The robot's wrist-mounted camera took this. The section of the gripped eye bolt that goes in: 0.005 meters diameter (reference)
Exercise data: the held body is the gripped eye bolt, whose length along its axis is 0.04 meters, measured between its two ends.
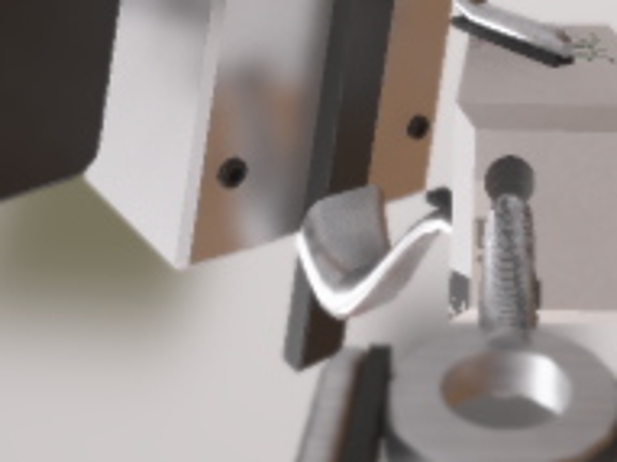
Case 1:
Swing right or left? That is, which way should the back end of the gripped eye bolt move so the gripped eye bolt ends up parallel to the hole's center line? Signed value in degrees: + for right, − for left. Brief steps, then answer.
Tip at (510, 217)
30 mm back along its center line: (505, 390)
If it were straight, that would be at (516, 376)
The difference has a component of 12.2 px left
At about 14.11 px/mm, that's 12.2 / 14.11 = 0.9 mm
Its back end leans asin(0.9 / 30) = 2° that way, so its tip points right
Final answer: 2
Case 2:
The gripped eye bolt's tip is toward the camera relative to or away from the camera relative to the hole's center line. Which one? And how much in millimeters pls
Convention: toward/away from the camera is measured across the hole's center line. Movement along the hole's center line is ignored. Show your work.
Tip at (510, 217), hole at (509, 181)
Gap along the axis ≈ 6.9 mm
Pushed straight in, it lands at (509, 195)
Its miss has a component of 13.1 px away from the camera
Scale that way ≈ 9.06 px/mm
Offset = 13.1 / 9.06 = 1.4 mm
Final answer: 1.4 mm away
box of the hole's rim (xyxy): [484, 155, 535, 208]
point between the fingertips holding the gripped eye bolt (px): (505, 368)
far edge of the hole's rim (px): (511, 208)
